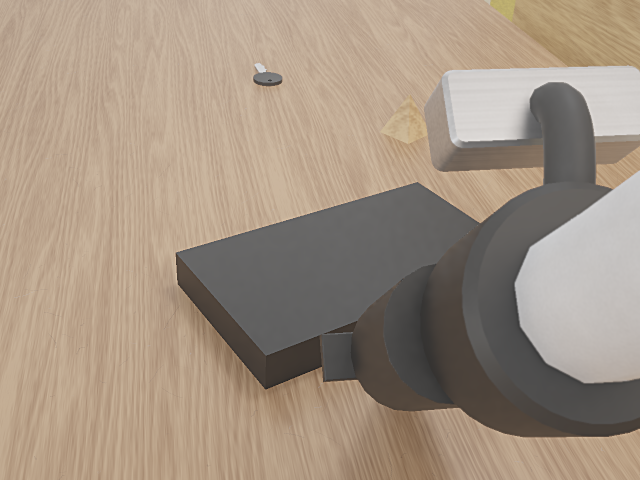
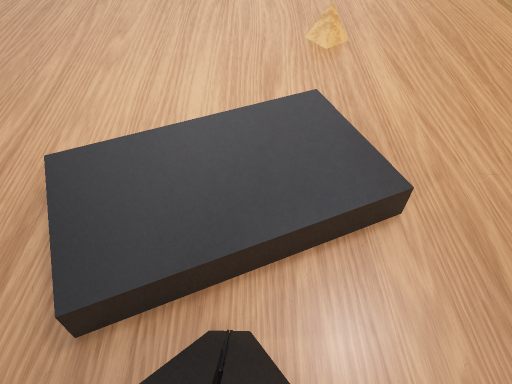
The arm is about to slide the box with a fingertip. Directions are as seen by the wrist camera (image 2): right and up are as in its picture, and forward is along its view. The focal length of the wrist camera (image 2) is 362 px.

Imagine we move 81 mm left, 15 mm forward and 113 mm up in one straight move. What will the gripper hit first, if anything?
Nothing

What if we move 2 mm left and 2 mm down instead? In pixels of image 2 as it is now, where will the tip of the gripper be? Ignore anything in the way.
[225, 347]

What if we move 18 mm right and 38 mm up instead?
[274, 247]

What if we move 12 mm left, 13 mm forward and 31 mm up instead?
[204, 258]
